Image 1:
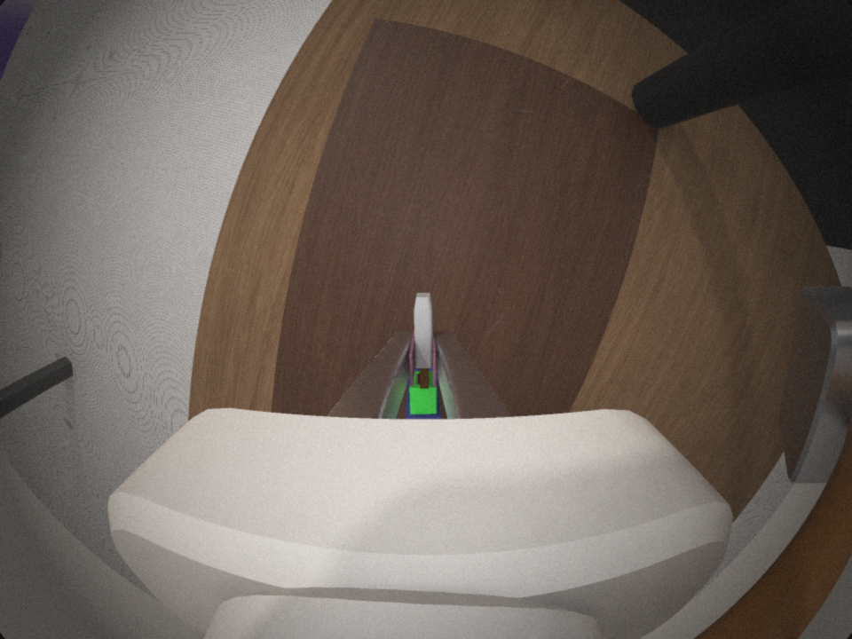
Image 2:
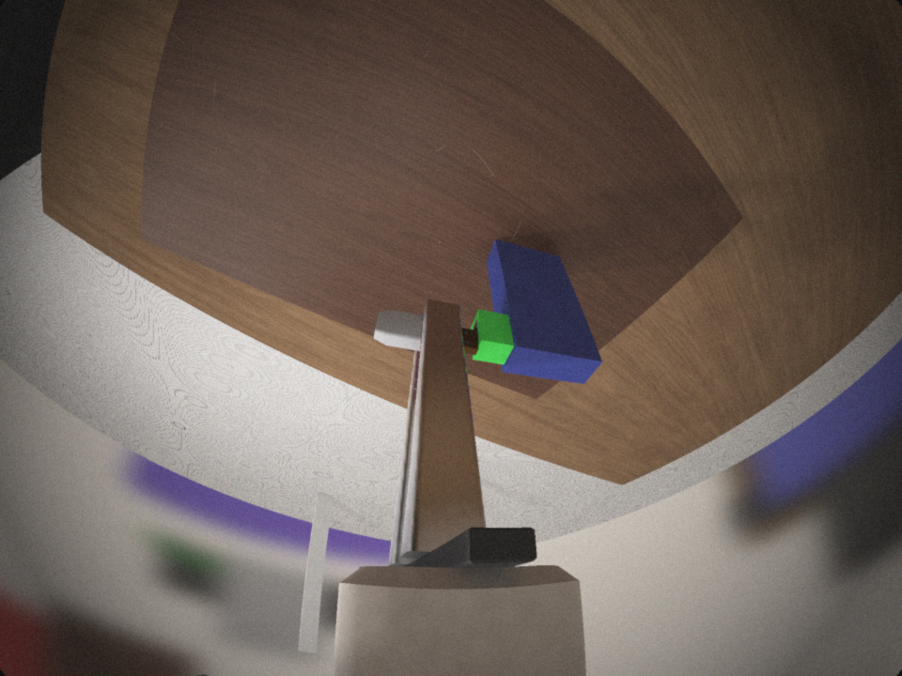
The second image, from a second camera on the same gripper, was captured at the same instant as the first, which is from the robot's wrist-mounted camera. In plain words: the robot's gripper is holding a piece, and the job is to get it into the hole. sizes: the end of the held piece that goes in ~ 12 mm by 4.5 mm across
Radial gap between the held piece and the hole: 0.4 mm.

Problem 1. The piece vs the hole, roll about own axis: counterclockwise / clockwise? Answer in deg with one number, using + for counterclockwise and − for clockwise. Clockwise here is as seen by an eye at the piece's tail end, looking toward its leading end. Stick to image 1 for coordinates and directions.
-1
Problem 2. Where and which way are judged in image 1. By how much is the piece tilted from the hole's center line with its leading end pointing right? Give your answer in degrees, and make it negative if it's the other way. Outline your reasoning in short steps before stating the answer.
Leading end at (424, 383)
30 mm back along its center line: (423, 328)
If it were straight, that would be at (423, 328)
The difference has a component of 0.0 px right
At about 2.05 px/mm, that's 0.0 / 2.05 = 0.0 mm
Its tail end leans asin(0.0 / 30) = 0° that way
=> 0
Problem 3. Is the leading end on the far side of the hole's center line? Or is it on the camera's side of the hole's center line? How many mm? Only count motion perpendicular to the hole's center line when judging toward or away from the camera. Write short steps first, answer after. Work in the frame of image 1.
Image 1: leading end at (424, 383), hole at (422, 378)
Image 2: leading end at (476, 342), hole at (475, 333)
Let g be the gap along the axis, d the offset away from image 1's camera, and s the offset to the right in image 1
s ≈ 0.8 mm
In image 1 it looks -2.7 mm out along the axis: 0.91 g + 0.42 d = -2.7
In image 2 it looks 4.0 mm across the axis (down is positive): -0.69 d - 0.73 s = 4.0
Solving: g = 0.1 mm, d = -6.6 mm
=> Camera's side, 6.6 mm
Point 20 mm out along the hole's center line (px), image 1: (422, 343)
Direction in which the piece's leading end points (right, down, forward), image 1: [0.01, 0.97, 0.25]
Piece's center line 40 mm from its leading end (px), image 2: (390, 327)
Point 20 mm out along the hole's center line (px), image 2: (434, 326)
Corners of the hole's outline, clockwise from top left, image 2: (476, 320), (478, 339), (474, 347), (473, 328)
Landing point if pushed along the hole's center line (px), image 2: (477, 342)
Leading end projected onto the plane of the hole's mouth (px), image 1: (424, 384)
